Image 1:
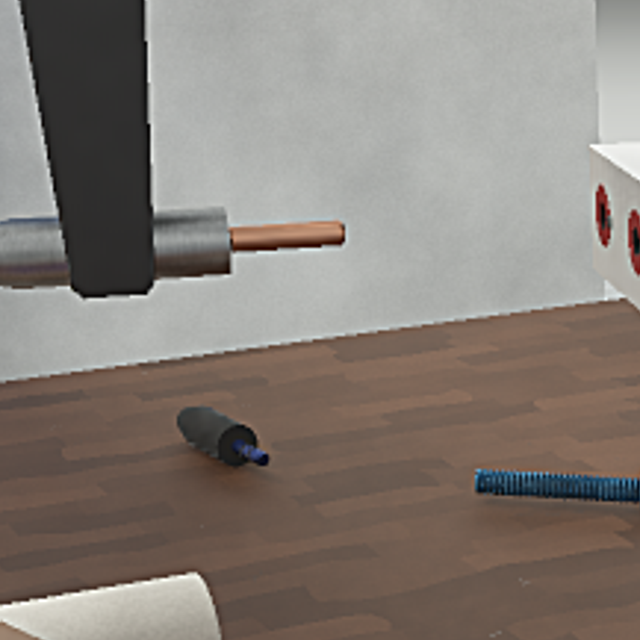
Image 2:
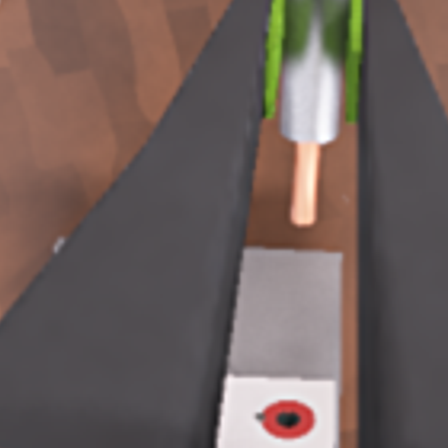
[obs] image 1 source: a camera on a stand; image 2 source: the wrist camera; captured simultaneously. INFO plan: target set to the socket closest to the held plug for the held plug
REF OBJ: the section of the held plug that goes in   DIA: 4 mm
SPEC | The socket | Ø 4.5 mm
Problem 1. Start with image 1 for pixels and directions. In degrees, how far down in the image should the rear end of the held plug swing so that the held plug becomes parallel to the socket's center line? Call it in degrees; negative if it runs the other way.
0
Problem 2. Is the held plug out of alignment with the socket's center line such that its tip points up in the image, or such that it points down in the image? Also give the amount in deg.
0°
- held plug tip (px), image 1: (344, 232)
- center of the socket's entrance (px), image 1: (603, 215)
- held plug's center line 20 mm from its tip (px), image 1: (214, 241)
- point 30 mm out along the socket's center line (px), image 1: (419, 227)
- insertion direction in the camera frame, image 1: [0.94, -0.12, 0.31]
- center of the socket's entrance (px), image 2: (288, 419)
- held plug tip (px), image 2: (302, 221)
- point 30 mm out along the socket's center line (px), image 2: (297, 280)
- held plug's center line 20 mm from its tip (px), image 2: (309, 116)
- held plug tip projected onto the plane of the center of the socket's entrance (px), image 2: (289, 418)
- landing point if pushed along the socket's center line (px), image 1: (602, 216)
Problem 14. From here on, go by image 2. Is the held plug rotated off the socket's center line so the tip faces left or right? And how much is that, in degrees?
0°
